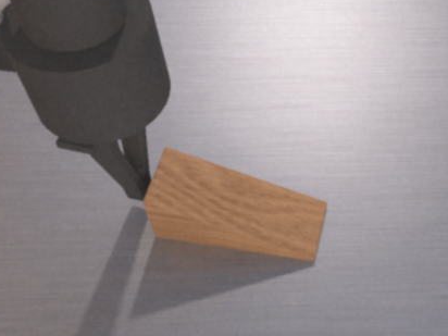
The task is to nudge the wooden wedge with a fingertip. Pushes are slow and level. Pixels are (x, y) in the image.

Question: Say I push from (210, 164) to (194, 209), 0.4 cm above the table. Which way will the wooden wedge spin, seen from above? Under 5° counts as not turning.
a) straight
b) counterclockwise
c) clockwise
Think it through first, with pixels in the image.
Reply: In the image, it goes mostly down.
The center of mass is at (217, 205). Projected to the push's height, it's at (218, 213).
The push's line passes left of the center of mass.
Pushing down, left of the center of mass, turns it counterclockwise.
Answer: b
